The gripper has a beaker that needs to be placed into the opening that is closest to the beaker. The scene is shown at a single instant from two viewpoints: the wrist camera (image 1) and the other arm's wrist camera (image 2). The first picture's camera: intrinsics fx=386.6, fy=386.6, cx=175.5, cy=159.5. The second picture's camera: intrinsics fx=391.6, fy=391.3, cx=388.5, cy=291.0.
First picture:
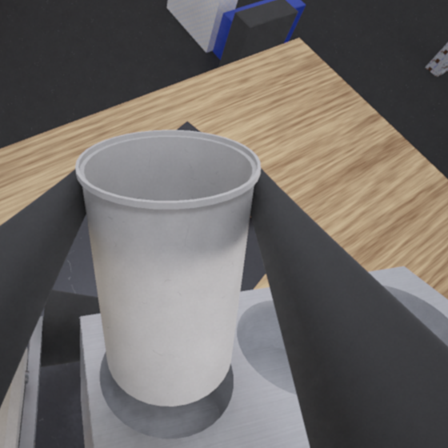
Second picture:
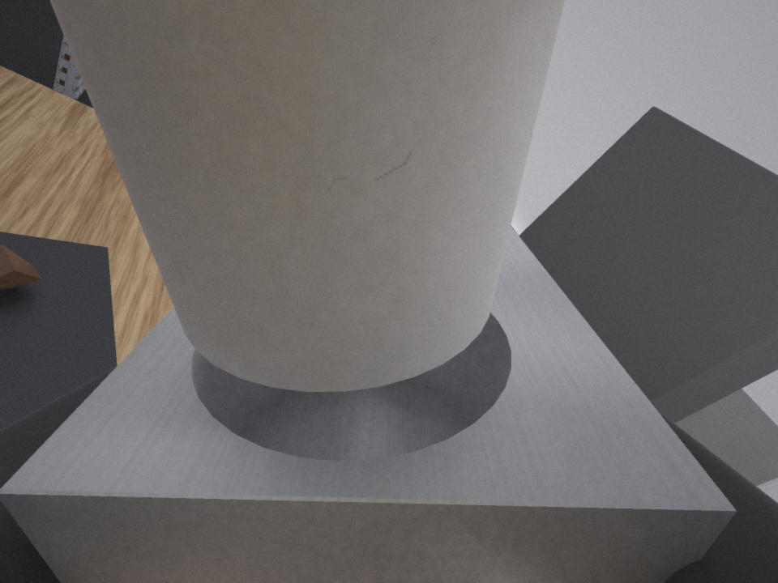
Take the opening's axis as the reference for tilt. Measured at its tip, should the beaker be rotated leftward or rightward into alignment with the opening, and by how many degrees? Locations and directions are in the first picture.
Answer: Leftward, 4°
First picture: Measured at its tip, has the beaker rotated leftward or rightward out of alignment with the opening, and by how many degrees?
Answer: Rightward, 4°
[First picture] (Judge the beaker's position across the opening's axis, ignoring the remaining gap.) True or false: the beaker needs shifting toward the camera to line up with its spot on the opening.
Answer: True
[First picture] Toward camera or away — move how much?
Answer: 2.6 mm toward the camera.
